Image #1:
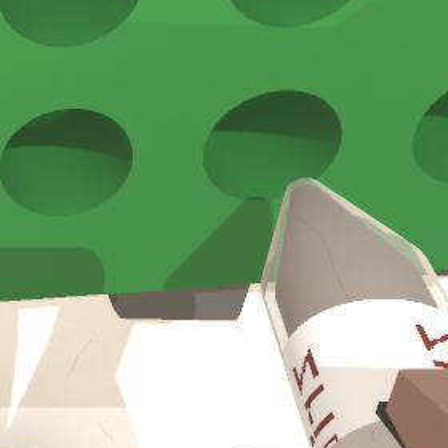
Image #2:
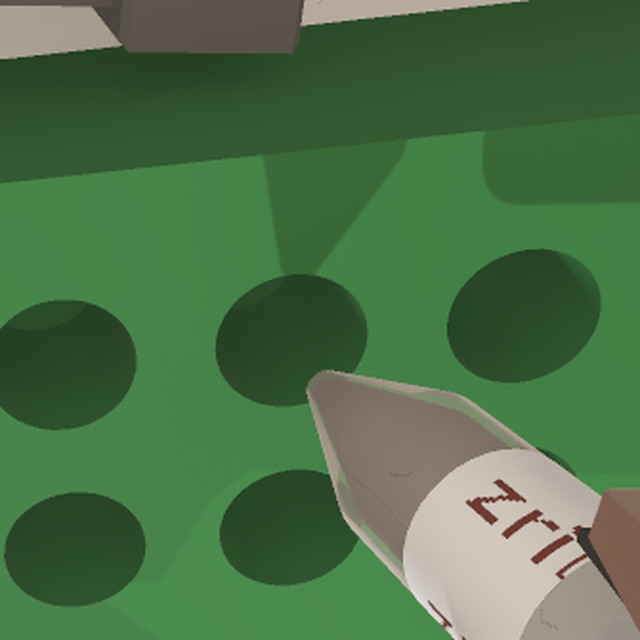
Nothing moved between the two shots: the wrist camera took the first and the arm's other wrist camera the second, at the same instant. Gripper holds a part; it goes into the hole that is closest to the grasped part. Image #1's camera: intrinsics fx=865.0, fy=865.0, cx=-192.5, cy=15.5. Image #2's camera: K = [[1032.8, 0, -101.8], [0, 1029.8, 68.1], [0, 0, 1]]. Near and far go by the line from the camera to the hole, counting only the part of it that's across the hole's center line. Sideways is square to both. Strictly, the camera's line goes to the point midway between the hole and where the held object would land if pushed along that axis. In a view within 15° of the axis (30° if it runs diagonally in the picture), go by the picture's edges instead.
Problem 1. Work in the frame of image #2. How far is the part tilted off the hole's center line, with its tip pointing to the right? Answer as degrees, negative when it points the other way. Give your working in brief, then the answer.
Tip at x=324, y=387
30 mm back along its center line: x=563, y=600
If it were straight, that would be at x=490, y=631
The difference has a component of 78.7 px to the right
At about 14.03 px/mm, that's 78.7 / 14.03 = 5.6 mm
Its rear end leans asin(5.6 / 30) = 11° that way, so its tip points to the left
=> -11
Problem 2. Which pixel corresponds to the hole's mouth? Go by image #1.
x=271, y=147
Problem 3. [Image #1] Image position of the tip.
x=304, y=191
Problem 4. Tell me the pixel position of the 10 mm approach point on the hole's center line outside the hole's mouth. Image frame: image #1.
x=312, y=199
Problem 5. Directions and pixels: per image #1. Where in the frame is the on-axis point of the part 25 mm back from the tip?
x=384, y=378
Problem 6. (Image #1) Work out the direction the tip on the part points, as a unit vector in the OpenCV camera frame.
[0.19, -0.51, 0.84]
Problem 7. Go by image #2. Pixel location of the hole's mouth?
x=291, y=342
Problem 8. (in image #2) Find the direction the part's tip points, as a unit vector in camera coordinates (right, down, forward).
[-0.19, -0.23, 0.96]
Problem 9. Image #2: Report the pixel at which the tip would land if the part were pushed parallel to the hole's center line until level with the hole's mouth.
x=292, y=341
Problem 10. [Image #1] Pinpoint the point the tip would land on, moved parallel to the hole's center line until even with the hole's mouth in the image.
x=270, y=148
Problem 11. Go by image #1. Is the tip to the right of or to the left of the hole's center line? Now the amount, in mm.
Left, 0.2 mm
